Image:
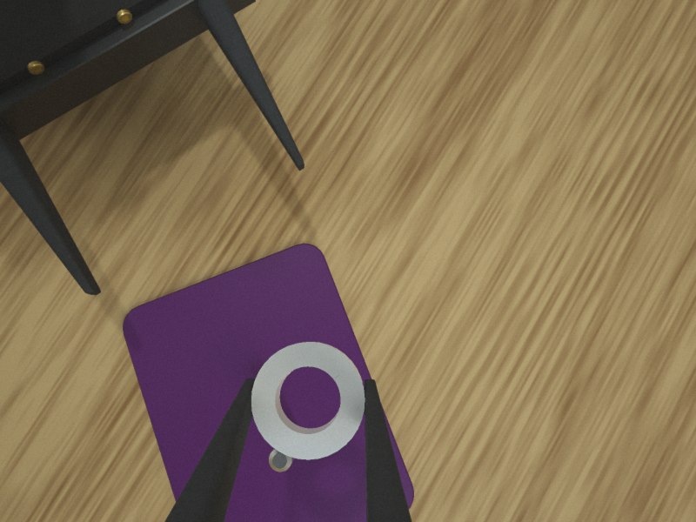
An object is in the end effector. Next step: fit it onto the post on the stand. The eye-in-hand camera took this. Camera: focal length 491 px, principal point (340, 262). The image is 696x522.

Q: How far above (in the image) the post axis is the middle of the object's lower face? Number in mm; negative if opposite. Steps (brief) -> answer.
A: Leading end at (310, 396), post at (279, 460)
Gap along the axis ≈ 31.7 mm
Pushed straight on, it lands at (319, 384)
Its miss has a component of 76.6 px toward the top of the picture
Scale that way ≈ 3.22 px/mm
Offset = 76.6 / 3.22 = 23.8 mm
Answer: +23.8

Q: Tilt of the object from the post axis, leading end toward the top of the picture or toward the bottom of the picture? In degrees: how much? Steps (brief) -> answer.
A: Leading end at (310, 396)
10 mm back along its center line: (306, 401)
If it were straight, that would be at (306, 401)
The difference has a component of 0.2 px toward the bottom of the picture
At about 4.27 px/mm, that's 0.2 / 4.27 = 0.0 mm
Its tail end leans asin(0.0 / 10) = 0° that way
Answer: 0°

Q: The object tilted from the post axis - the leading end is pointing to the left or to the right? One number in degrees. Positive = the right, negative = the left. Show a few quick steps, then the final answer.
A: Leading end at (310, 396)
10 mm back along its center line: (306, 401)
If it were straight, that would be at (306, 401)
The difference has a component of 0.1 px to the left
At about 4.13 px/mm, that's 0.1 / 4.13 = 0.0 mm
Its tail end leans asin(0.0 / 10) = 0° that way
Answer: 0

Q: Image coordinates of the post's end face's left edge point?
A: (272, 460)

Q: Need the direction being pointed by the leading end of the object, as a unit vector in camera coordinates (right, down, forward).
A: [0.04, 0.14, 0.99]

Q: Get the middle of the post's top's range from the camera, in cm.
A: 17.0 cm

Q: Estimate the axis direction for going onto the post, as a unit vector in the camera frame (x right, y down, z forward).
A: [0.03, 0.15, 0.99]

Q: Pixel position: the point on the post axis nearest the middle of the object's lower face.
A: (260, 491)
